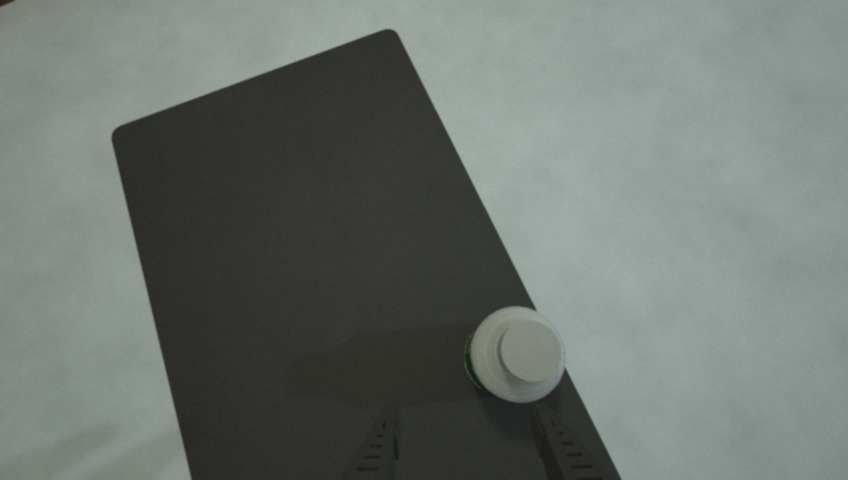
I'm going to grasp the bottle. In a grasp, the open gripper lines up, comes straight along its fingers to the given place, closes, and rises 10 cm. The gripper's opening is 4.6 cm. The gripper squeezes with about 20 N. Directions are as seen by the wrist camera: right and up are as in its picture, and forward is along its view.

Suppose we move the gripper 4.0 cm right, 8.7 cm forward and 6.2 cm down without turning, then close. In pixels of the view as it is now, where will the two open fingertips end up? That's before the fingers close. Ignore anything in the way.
[481, 463] and [563, 462]

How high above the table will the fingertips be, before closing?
4.9 cm

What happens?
The fingers miss it, and close on air.

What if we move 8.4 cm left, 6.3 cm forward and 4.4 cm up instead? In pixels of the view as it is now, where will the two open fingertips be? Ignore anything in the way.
[241, 278] and [332, 276]

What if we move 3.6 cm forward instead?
[405, 382] and [510, 381]

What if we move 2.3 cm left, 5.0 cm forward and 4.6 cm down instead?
[358, 469] and [455, 468]

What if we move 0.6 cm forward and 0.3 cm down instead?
[402, 417] and [525, 416]

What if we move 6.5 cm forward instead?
[407, 363] and [498, 362]

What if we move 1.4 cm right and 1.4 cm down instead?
[439, 454] and [568, 453]

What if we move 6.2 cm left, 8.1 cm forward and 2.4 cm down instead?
[294, 399] and [378, 397]

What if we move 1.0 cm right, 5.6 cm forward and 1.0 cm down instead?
[427, 390] and [522, 388]
